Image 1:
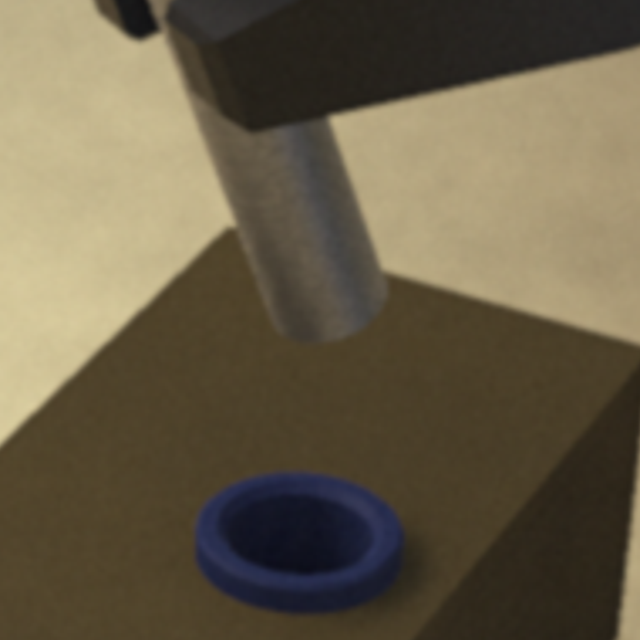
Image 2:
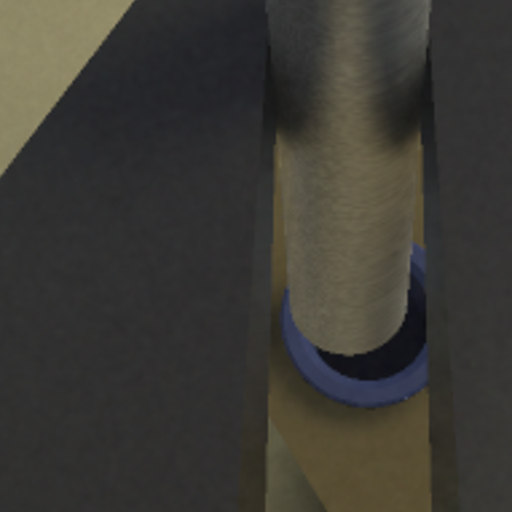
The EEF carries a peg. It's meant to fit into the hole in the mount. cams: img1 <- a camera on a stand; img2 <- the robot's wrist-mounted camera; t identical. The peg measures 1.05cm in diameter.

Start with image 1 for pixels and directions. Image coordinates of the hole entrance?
(300,527)

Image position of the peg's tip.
(329,301)

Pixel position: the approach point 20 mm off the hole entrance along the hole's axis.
(310,335)

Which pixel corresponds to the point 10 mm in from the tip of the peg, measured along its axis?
(297,213)

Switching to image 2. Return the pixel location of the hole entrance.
(368,316)

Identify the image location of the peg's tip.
(348,300)

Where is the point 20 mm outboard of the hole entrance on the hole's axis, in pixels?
(366,297)

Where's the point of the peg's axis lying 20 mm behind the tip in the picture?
(348,181)

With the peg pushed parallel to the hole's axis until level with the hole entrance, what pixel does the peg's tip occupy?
(353,323)

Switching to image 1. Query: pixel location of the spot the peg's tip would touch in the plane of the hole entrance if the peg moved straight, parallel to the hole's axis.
(316,534)

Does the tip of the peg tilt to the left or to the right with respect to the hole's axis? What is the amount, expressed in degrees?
18° right

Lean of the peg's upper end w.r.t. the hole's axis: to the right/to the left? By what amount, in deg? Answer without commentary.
18° left

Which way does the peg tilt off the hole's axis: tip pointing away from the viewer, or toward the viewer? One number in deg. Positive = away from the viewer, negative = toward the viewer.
11
